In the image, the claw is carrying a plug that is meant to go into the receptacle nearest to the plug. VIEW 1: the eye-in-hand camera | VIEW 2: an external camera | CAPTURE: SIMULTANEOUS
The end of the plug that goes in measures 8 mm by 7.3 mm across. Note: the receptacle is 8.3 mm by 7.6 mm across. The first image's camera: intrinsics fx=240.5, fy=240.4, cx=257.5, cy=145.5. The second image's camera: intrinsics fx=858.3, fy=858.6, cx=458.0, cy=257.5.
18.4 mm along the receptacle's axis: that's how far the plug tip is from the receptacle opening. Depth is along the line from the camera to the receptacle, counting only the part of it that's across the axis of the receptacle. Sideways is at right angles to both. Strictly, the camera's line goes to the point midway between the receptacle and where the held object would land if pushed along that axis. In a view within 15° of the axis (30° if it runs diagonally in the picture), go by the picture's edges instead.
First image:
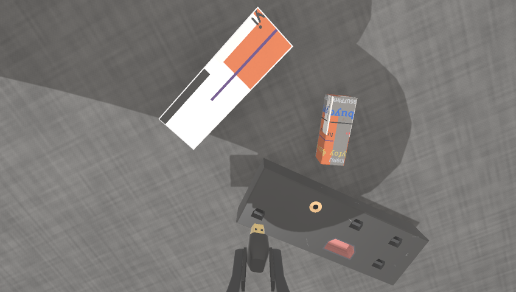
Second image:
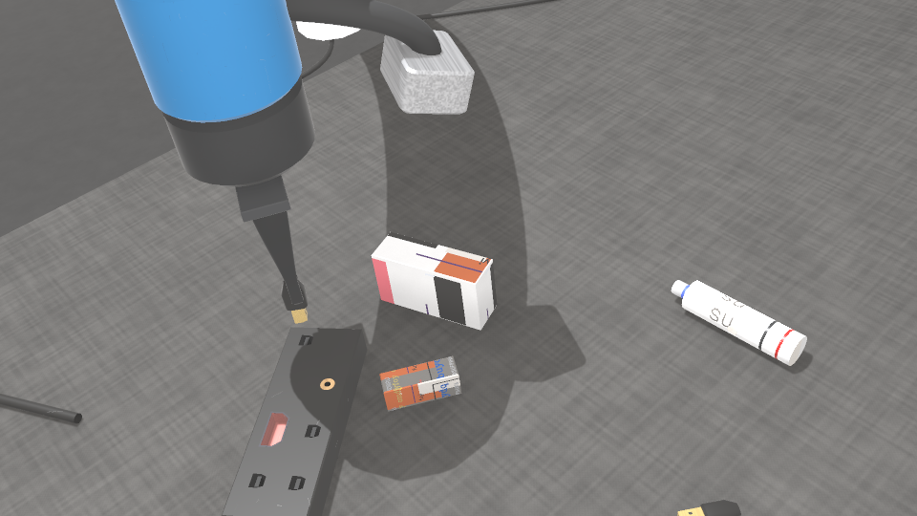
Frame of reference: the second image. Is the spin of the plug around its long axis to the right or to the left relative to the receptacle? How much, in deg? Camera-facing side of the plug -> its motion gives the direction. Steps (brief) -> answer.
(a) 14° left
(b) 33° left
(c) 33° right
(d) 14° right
Across its tip, its midline runs from (295, 319) to (307, 317)
Matched to the receptacle, that would run from (295, 317) to (307, 318)
So it's rolled about 14° to the right
Final answer: d

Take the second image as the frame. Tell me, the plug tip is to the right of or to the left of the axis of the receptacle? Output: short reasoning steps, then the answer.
Tip at (301, 318), receptacle at (306, 340)
Gap along the axis ≈ 18.4 mm
Pushed straight in, it lands at (308, 339)
Its miss has a component of 2.4 px to the right
Scale that way ≈ 1.69 px/mm
Offset = 2.4 / 1.69 = 1.4 mm
Final answer: Right

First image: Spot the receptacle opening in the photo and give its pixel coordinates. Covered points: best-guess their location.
(258, 214)

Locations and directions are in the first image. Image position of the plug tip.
(257, 228)

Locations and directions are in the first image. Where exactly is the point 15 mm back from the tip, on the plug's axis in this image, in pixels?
(257, 245)

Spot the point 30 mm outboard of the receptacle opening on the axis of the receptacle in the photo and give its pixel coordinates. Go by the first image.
(258, 243)

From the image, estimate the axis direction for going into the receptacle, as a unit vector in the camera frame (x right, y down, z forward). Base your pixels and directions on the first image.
[0.00, -0.29, 0.96]

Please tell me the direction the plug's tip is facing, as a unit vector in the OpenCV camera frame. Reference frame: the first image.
[0.00, -0.29, 0.96]

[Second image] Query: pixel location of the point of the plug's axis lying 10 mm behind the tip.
(297, 306)

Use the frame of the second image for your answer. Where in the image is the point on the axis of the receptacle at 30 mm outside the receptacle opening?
(294, 305)

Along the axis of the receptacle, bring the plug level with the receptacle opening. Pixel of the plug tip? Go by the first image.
(257, 212)
